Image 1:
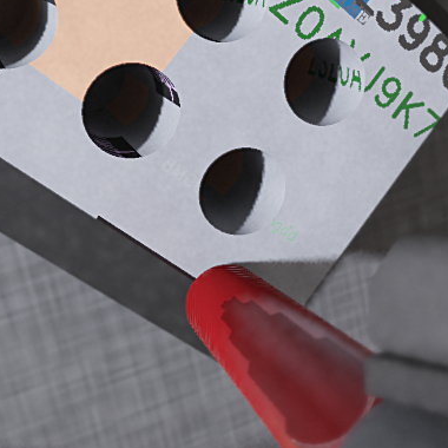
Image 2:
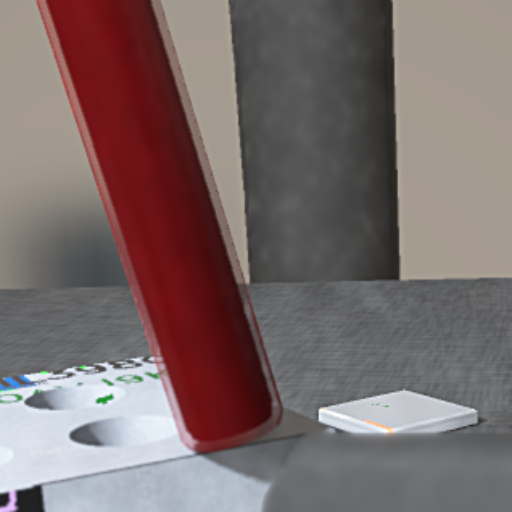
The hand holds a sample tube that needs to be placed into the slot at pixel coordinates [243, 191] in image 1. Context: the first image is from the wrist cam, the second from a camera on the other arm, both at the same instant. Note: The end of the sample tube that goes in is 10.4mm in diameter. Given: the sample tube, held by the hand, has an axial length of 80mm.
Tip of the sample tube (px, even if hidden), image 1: (224, 302)
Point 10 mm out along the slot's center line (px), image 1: (268, 211)
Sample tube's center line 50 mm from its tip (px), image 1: (341, 412)
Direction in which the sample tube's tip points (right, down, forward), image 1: [-0.33, 0.00, 0.94]
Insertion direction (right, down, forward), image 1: [-0.43, -0.20, 0.88]
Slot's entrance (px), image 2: (125, 430)
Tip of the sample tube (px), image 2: (234, 433)
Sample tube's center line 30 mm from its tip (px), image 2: (138, 127)
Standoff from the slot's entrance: 1.5 mm
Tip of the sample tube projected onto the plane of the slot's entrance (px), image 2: (235, 447)
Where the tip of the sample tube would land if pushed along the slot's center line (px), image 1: (221, 298)
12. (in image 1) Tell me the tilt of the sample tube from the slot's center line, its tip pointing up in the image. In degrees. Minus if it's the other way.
-12
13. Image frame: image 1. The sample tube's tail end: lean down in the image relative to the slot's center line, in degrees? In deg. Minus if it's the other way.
-12
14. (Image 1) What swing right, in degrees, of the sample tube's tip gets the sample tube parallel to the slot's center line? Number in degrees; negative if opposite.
-6
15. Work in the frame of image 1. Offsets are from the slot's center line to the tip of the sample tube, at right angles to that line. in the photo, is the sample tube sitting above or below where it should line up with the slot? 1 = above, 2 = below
2
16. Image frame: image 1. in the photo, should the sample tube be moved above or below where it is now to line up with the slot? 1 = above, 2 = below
1
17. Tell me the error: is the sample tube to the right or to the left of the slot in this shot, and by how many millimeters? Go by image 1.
To the left, 3.4 millimeters
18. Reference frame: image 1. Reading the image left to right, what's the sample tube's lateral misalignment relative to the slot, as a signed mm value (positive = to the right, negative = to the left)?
-3.4 mm
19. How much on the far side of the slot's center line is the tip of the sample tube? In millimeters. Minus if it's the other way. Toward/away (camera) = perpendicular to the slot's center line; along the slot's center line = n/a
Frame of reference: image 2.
-9.9
